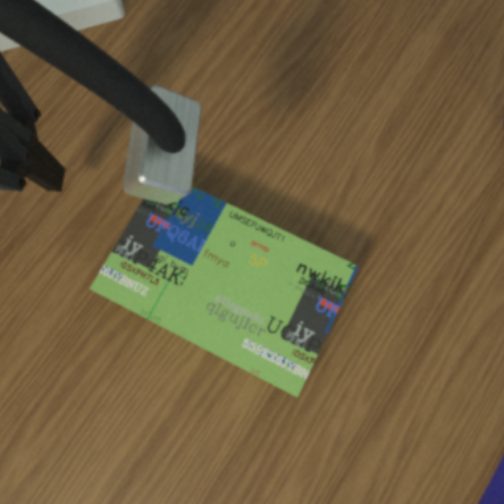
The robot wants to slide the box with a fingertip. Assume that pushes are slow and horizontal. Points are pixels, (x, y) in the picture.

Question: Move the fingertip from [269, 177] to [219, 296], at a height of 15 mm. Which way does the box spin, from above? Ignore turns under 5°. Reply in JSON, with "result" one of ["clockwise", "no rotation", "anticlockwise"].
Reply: {"result": "no rotation"}
